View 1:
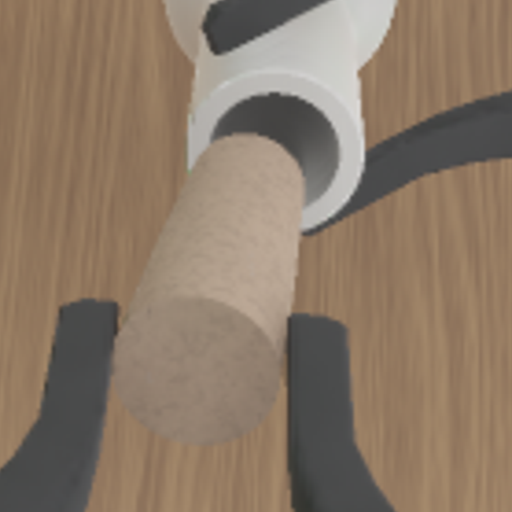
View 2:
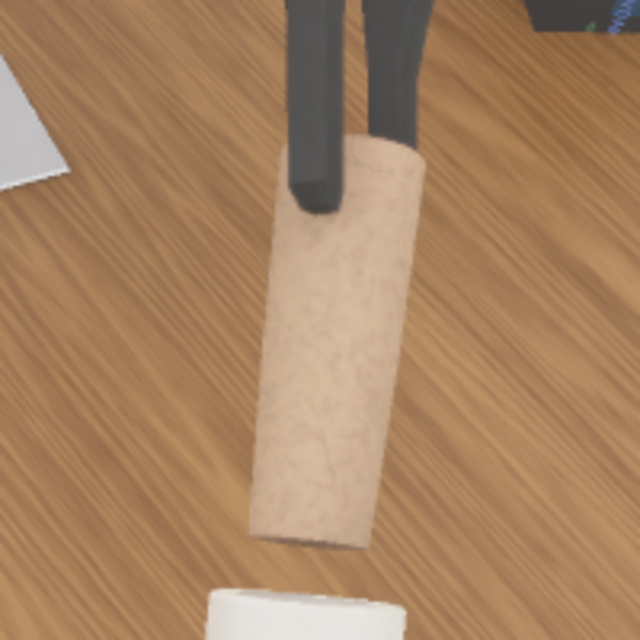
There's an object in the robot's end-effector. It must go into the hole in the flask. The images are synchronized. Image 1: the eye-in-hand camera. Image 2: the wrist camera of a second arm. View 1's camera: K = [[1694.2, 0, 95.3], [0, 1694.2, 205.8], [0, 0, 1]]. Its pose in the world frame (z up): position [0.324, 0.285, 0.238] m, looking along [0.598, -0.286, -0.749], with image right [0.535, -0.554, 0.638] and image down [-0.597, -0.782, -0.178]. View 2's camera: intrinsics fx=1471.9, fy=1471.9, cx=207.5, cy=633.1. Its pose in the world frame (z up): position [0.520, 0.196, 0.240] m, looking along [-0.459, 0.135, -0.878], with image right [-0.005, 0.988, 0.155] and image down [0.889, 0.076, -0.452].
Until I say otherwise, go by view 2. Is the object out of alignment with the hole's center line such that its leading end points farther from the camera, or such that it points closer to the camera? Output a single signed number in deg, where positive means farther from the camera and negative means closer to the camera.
-5

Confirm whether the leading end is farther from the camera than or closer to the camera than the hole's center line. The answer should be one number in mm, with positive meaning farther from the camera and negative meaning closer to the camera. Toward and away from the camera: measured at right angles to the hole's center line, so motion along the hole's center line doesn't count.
3

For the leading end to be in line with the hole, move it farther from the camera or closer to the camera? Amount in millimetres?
Closer, 3 mm
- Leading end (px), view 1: [246, 187]
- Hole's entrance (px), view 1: [273, 154]
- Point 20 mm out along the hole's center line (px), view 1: [271, 231]
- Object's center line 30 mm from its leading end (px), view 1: [209, 319]
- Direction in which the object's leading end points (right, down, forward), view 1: [0.19, -0.41, 0.89]
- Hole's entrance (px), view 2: [307, 599]
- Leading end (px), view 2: [308, 543]
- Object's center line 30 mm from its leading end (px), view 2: [341, 253]
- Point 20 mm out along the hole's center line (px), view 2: [326, 399]
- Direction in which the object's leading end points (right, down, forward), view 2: [-0.12, 0.99, 0.00]
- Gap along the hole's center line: 6 mm
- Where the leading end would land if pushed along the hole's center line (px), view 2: [303, 596]
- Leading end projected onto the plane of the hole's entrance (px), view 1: [247, 167]
